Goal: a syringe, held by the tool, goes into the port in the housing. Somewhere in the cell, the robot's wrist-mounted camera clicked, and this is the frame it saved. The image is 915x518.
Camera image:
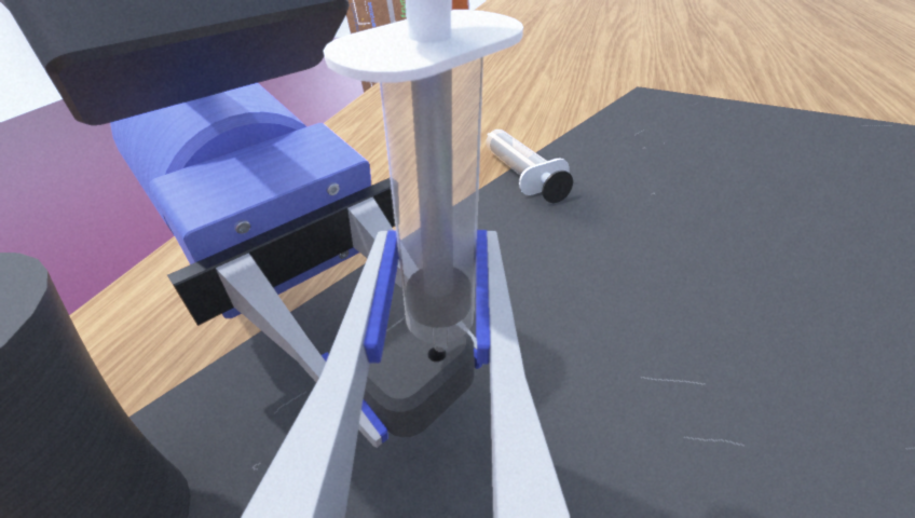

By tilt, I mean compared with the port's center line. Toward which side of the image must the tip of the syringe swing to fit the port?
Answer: Right

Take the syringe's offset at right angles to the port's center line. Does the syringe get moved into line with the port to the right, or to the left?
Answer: left

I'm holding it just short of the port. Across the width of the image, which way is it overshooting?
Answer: To the right.
